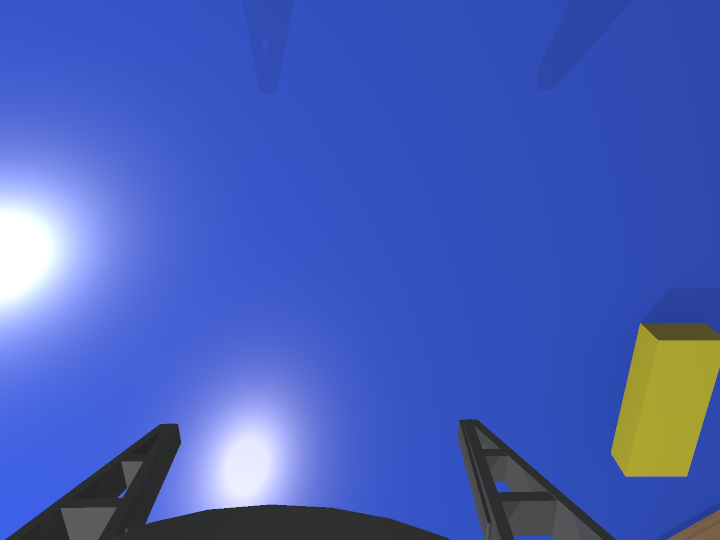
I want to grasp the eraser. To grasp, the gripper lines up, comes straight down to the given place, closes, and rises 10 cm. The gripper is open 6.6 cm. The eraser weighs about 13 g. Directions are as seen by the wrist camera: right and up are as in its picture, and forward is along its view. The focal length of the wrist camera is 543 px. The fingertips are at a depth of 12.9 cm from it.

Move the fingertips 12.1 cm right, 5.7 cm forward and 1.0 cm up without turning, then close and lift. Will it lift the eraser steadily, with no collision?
Yes
